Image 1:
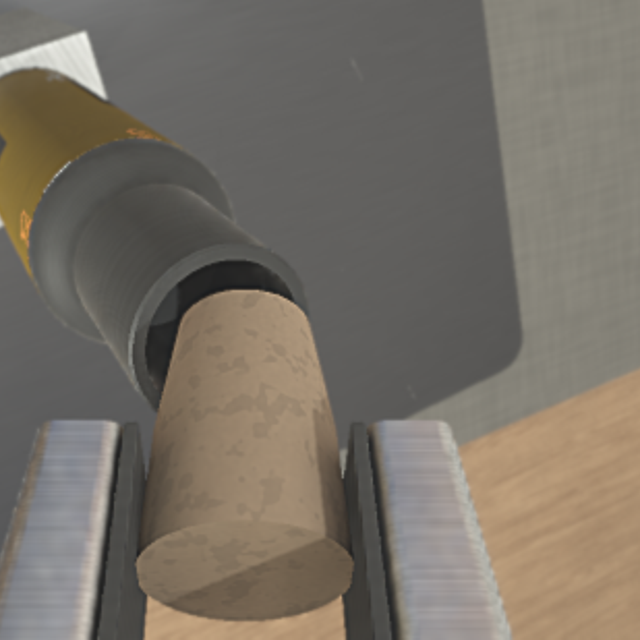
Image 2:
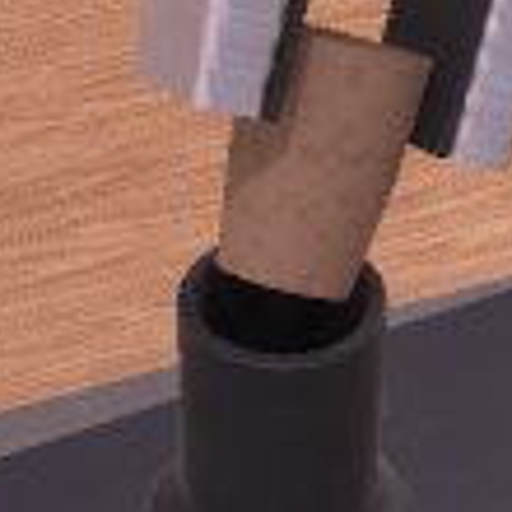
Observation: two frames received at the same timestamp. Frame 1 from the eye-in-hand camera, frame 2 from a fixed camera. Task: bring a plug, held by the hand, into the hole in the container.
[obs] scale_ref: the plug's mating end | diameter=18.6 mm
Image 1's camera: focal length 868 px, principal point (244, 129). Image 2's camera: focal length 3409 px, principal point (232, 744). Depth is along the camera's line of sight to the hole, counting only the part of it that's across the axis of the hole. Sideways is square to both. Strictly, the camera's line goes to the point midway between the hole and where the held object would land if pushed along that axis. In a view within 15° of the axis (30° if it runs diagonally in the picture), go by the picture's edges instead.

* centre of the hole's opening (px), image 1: (224, 338)
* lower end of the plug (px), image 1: (244, 332)
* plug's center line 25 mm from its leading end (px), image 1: (244, 555)
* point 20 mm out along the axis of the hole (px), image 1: (302, 422)
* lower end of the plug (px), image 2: (282, 280)
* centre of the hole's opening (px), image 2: (282, 296)
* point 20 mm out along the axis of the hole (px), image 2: (284, 151)
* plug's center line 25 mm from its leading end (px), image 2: (340, 54)
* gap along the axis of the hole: 4.4 mm
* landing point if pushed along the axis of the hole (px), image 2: (281, 311)
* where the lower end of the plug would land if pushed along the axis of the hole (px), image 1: (229, 317)
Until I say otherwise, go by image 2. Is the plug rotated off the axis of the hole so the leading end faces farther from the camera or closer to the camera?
closer
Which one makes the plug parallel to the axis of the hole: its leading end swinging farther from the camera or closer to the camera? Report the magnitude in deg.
farther, 33 degrees
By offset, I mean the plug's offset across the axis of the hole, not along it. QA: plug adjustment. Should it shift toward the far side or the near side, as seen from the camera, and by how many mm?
Far side, 2.5 mm
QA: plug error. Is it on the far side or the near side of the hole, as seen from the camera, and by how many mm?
Near side, 2.5 mm
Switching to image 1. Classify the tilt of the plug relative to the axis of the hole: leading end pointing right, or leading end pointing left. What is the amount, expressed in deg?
right, 34 degrees
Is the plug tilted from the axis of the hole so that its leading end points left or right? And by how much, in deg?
right, 34 degrees
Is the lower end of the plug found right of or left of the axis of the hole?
right
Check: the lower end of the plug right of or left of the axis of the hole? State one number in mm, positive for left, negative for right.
-2.1
